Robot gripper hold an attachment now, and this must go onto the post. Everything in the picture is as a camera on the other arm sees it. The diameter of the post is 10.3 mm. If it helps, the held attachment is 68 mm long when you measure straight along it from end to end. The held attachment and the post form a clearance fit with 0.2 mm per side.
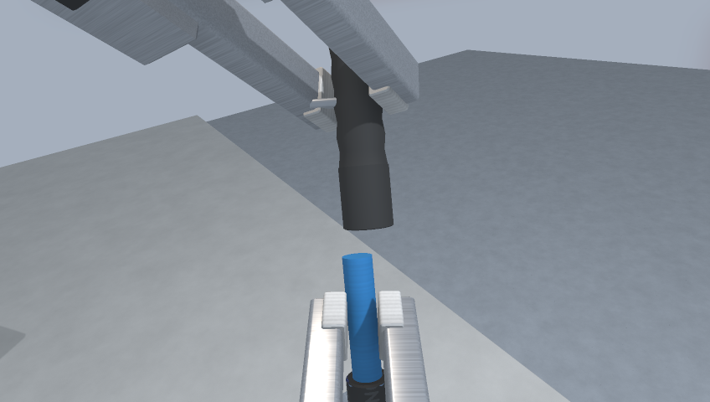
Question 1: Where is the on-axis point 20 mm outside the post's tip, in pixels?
(351, 197)
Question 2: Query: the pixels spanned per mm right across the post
2.9
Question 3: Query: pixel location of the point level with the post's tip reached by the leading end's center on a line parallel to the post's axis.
(370, 252)
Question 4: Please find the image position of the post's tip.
(357, 255)
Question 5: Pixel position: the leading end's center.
(368, 226)
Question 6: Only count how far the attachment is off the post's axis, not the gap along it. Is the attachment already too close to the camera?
No
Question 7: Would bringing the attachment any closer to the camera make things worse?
No
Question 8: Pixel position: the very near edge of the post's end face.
(357, 258)
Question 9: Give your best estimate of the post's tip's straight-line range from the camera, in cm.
14.7 cm
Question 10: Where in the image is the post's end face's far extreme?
(357, 253)
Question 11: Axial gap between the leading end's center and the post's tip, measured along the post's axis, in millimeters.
9.1 mm
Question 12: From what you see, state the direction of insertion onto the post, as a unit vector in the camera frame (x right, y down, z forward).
[0.09, 0.99, 0.06]
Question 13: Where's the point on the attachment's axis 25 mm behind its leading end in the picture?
(362, 154)
